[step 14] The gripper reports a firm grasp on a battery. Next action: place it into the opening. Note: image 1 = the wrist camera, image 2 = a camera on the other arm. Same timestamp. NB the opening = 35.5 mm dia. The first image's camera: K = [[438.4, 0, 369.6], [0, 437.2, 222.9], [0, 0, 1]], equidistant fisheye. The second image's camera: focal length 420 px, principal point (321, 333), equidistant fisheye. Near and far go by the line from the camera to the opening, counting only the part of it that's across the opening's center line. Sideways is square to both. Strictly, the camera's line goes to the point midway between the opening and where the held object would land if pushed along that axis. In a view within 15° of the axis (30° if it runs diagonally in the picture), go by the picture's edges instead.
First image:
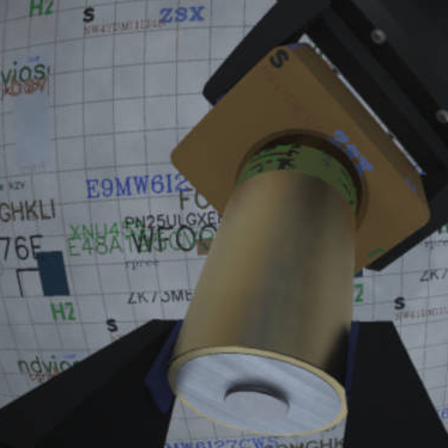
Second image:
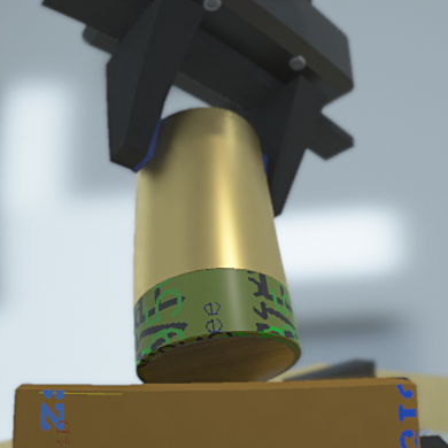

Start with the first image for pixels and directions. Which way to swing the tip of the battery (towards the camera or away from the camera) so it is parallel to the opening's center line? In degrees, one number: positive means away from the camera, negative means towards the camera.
12

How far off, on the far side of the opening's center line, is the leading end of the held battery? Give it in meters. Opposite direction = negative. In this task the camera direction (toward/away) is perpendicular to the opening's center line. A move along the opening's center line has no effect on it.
-0.0017

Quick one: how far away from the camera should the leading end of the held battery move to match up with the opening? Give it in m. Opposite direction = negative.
0.0017

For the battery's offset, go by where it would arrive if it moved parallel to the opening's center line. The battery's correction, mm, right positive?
0.9 mm

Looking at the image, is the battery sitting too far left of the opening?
Yes

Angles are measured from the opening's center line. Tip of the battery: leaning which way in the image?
Left
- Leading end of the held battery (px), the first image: (295, 197)
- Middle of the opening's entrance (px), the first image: (300, 195)
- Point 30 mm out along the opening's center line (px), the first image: (278, 244)
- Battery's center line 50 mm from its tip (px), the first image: (265, 350)
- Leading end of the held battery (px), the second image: (219, 369)
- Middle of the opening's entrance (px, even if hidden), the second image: (213, 399)
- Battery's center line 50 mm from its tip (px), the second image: (200, 182)
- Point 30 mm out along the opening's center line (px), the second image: (218, 258)
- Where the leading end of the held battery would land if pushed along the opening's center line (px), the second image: (219, 399)
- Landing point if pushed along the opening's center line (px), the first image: (299, 189)

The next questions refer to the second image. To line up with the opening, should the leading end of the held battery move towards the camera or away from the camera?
Away
